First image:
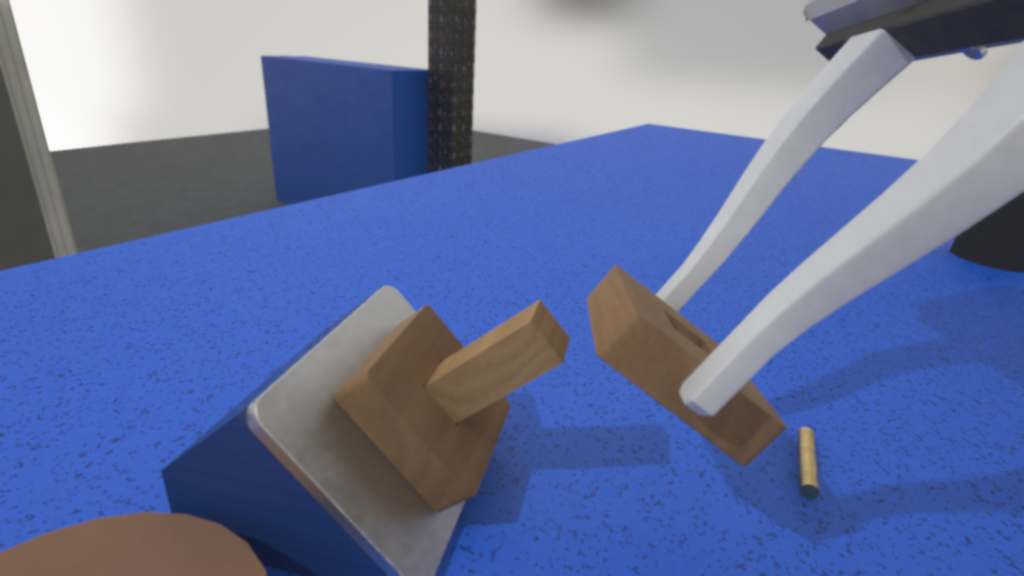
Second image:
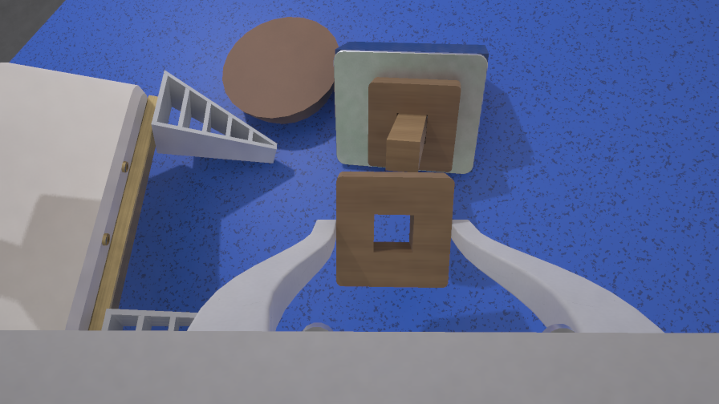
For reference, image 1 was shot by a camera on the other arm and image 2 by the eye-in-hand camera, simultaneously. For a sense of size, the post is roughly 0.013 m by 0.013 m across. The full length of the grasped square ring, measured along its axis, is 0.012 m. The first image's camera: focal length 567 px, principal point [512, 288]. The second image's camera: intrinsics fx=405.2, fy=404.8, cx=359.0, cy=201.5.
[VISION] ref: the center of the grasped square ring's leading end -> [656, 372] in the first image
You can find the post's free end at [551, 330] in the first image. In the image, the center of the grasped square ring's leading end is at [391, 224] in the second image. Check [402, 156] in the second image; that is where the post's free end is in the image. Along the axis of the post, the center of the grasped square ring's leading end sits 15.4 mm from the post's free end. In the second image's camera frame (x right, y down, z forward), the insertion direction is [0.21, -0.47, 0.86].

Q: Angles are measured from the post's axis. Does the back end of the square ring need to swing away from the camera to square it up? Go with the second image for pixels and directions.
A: Yes
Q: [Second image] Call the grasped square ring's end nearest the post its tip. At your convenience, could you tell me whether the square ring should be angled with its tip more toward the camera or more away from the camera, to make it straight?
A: Toward
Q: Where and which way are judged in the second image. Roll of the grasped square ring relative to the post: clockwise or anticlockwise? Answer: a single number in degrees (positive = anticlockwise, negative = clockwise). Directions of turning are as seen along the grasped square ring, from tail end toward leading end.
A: 1.0
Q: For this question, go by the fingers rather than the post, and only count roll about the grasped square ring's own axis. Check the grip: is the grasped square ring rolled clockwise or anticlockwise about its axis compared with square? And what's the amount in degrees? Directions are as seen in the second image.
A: 0.8° clockwise
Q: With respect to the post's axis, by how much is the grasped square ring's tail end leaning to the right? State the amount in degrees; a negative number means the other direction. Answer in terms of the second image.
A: 7.4
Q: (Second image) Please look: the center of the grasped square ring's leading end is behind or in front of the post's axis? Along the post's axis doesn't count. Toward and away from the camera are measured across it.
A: behind
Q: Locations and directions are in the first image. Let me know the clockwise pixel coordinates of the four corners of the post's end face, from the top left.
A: [540, 299], [570, 337], [563, 363], [530, 321]
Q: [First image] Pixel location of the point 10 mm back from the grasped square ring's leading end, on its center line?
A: [684, 342]
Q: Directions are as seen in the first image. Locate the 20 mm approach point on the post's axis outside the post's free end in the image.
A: [619, 289]
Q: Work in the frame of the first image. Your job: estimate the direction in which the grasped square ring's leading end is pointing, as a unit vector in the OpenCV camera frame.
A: [-0.60, 0.75, 0.26]
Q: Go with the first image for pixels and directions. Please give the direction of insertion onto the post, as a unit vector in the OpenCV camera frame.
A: [-0.76, 0.50, 0.40]
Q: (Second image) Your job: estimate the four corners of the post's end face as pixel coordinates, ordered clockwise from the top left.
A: [386, 139], [420, 142], [417, 173], [385, 170]
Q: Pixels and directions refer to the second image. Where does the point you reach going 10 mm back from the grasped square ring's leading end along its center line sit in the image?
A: [393, 232]
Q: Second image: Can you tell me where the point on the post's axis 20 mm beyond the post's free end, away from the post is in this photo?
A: [395, 177]
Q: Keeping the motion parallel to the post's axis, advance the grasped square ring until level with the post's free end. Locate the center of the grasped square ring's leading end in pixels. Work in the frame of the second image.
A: [396, 205]
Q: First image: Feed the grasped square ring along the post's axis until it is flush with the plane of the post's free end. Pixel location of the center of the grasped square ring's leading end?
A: [603, 400]
